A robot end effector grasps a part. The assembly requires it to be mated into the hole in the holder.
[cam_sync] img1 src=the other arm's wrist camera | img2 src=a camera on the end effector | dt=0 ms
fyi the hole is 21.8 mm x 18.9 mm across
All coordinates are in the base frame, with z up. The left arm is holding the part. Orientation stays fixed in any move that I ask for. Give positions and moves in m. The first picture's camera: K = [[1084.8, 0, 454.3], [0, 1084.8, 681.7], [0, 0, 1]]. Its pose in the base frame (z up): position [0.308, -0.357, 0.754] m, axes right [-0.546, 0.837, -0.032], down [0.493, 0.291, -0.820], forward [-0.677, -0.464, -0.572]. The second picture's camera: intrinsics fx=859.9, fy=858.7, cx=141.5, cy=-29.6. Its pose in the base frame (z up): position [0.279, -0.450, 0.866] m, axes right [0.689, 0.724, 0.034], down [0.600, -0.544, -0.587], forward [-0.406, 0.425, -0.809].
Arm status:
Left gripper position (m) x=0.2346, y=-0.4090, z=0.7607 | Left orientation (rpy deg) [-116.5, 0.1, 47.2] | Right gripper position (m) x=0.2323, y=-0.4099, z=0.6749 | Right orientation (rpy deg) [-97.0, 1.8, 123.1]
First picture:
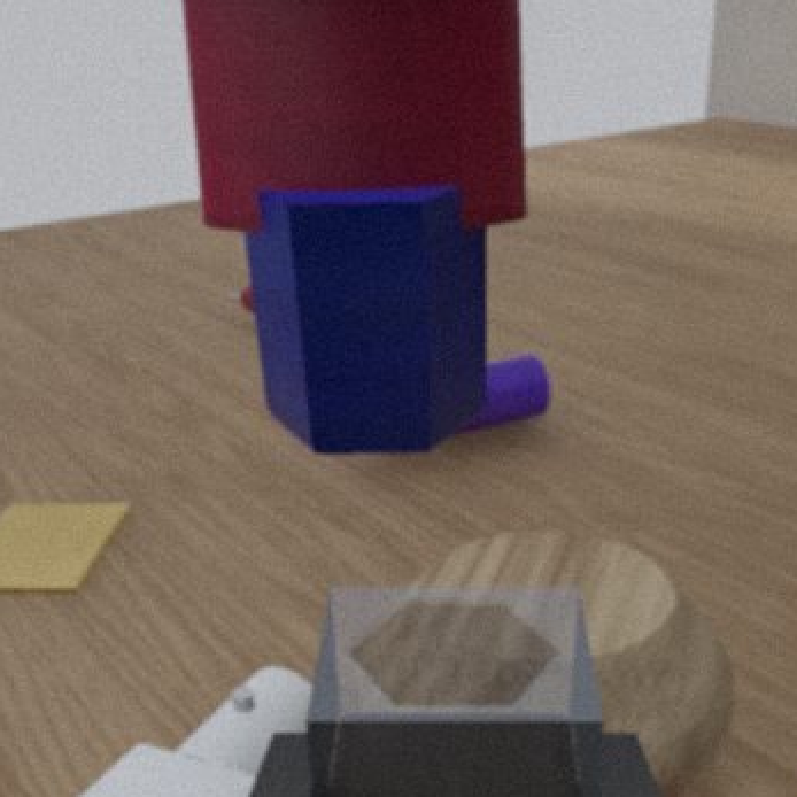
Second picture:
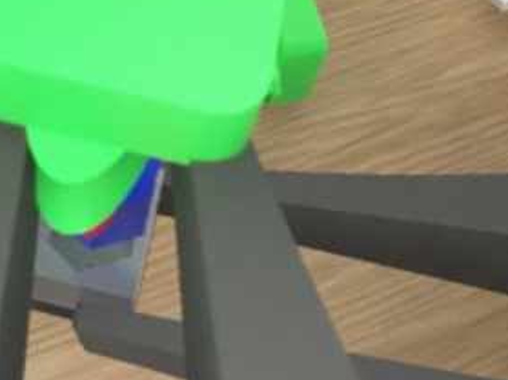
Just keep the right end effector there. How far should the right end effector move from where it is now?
x=0.0000, y=0.0000, z=0.0000
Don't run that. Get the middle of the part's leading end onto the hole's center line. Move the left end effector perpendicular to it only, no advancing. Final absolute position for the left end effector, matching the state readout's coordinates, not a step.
x=0.2275, y=-0.4057, z=0.7605
